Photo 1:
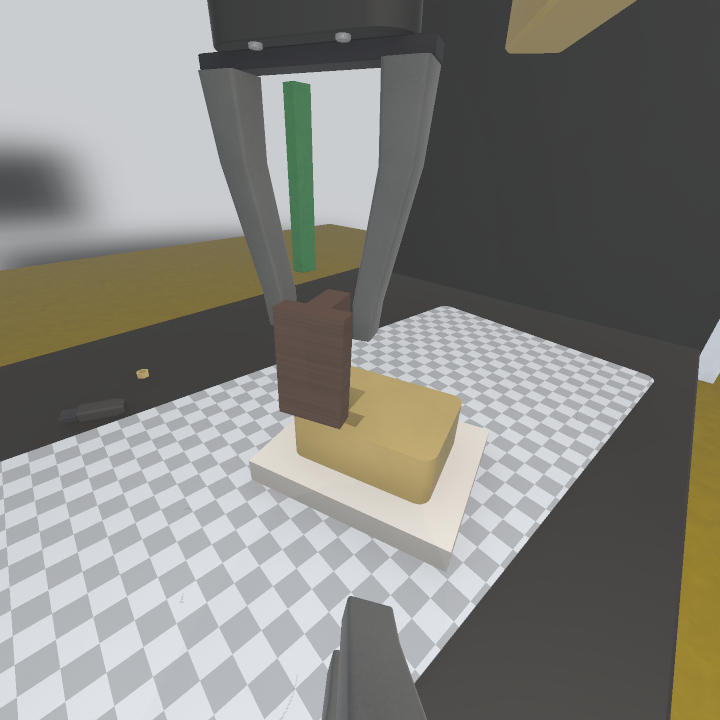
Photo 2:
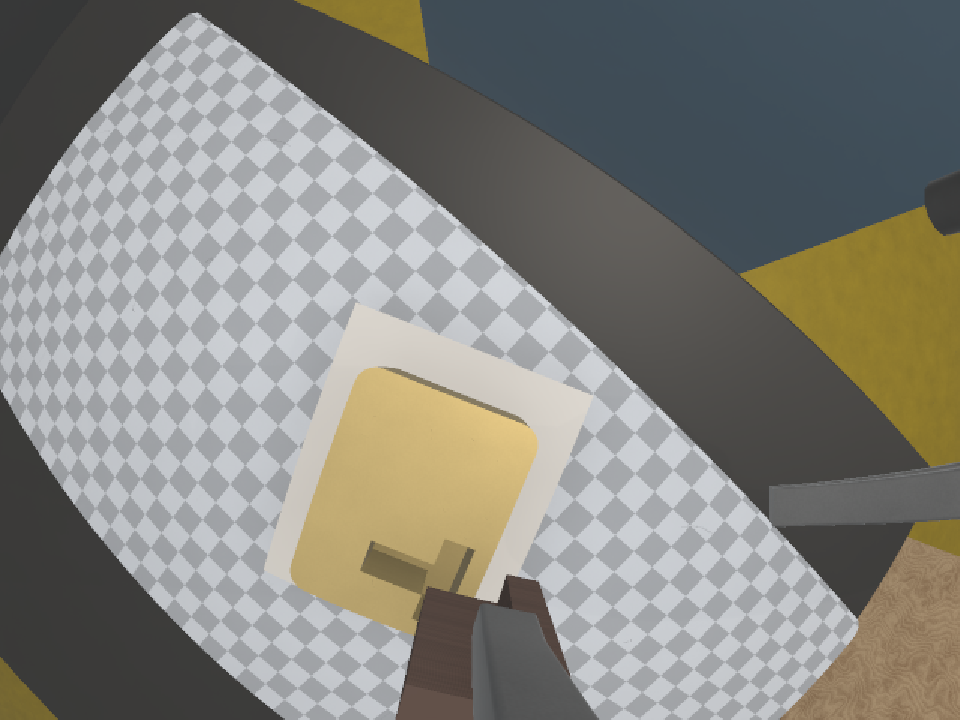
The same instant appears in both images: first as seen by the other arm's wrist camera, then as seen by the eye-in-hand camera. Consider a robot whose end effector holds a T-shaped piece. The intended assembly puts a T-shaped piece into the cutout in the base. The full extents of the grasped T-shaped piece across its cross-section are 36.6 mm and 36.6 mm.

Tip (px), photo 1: (323, 401)
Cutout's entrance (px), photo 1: (343, 402)
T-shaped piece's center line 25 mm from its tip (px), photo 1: (323, 365)
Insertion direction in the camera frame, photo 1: [-0.03, 0.87, 0.49]
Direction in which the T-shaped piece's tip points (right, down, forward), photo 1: [-0.06, 0.87, 0.49]
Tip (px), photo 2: (473, 615)
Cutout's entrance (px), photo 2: (411, 574)
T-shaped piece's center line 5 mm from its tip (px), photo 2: (473, 621)
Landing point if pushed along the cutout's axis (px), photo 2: (473, 596)
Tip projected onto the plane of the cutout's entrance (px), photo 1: (324, 423)

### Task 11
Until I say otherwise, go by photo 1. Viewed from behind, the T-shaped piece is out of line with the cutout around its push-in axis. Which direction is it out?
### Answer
Counterclockwise

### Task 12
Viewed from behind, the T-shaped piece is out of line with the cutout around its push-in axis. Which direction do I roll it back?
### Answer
Clockwise

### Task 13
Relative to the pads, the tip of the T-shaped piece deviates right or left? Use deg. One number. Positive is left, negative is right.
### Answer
3

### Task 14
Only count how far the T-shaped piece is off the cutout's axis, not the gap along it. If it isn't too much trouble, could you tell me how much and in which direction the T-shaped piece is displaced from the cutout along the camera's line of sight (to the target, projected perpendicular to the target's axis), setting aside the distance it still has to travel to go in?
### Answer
21.7 mm toward the camera

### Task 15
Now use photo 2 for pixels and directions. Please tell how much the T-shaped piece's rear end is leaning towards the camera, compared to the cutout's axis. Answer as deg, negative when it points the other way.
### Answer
2

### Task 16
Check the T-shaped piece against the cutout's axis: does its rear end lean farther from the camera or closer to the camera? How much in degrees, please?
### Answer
2° closer
